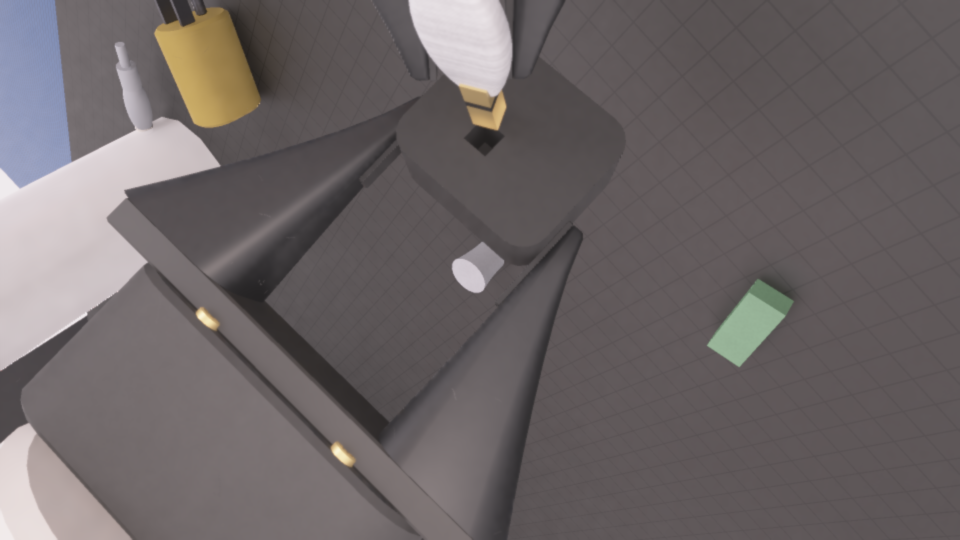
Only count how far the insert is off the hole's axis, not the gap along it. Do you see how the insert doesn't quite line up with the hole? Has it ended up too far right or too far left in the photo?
It's ended up too far right.
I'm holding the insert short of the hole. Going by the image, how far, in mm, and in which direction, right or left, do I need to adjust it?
1.2 mm, left
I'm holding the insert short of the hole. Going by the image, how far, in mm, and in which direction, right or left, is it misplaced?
1.2 mm, right
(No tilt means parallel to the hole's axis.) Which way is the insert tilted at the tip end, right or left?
Right
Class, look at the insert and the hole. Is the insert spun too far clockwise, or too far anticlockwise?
anticlockwise
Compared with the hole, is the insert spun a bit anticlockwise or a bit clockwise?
anticlockwise
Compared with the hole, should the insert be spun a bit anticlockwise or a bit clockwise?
clockwise
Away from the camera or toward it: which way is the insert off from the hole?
away
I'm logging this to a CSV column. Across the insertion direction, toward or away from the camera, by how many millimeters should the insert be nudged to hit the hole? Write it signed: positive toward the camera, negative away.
3.3
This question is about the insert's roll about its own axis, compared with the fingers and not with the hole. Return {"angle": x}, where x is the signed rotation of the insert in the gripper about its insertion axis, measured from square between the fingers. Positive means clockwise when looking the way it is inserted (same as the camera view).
{"angle": 21}
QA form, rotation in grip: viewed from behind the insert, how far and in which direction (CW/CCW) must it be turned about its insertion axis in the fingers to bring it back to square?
21° CCW
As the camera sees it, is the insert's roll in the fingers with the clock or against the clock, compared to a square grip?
with the clock
